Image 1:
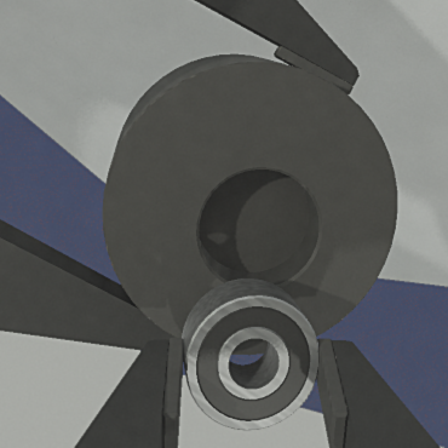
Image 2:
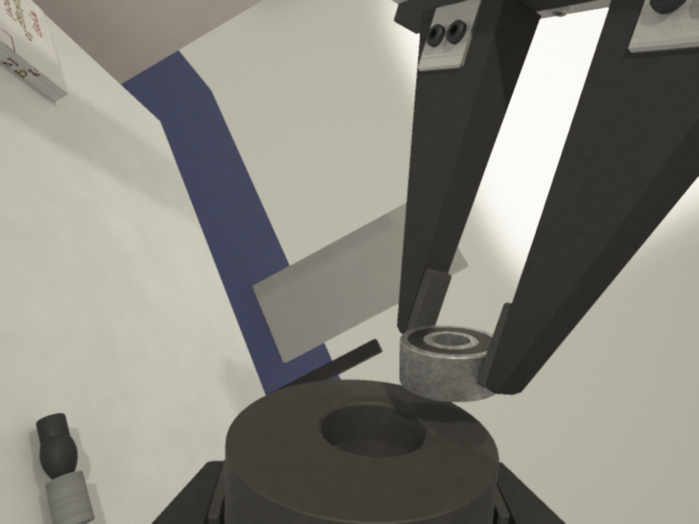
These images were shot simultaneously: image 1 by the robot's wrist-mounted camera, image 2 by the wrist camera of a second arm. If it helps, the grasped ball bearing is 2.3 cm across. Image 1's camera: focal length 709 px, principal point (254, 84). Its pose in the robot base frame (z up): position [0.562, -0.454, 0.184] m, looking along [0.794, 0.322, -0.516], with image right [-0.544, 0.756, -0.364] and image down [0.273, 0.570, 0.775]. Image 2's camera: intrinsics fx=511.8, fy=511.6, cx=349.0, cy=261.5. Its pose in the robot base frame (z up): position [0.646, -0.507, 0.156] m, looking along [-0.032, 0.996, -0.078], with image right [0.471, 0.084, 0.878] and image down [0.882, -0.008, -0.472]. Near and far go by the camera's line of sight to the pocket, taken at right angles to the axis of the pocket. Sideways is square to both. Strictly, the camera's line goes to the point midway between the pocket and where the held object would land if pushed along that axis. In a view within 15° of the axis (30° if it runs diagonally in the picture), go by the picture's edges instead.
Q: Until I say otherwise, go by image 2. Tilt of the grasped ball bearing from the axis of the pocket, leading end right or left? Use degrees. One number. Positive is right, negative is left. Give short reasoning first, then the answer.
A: Leading end at (449, 380)
10 mm back along its center line: (450, 338)
If it were straight, that would be at (453, 338)
The difference has a component of 2.5 px left
At about 4.49 px/mm, that's 2.5 / 4.49 = 0.6 mm
Its tail end leans asin(0.6 / 10) = 3° that way, so its leading end points right
Final answer: 3
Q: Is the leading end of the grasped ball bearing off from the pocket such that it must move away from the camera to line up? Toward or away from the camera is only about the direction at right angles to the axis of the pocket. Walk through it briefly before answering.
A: Image 2: leading end at (449, 380), pocket at (373, 426)
Image 1: leading end at (244, 341), pocket at (260, 230)
Let g be the gap along the axis, d the offset away from image 2's camera, and s the offset to the right in image 2
s ≈ 16.2 mm
In image 2 it looks 11.5 mm out along the axis: 0.88 g + 0.47 d - 0.04 s = 11.5
In image 1 it looks 16.0 mm out along the axis: 0.32 g + 0.88 d + 0.36 s = 16.0
Solving: g = 9.5 mm, d = 8.1 mm
Final answer: No
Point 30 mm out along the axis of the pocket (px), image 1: (289, 286)
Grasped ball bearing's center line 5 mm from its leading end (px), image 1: (249, 352)
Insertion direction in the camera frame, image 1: [-0.14, -0.08, 0.99]
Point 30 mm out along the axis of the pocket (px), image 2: (381, 295)
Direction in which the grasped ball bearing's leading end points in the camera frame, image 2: [0.01, 0.99, 0.17]
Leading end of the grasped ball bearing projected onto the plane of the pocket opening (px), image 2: (446, 418)
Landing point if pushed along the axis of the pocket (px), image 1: (238, 319)
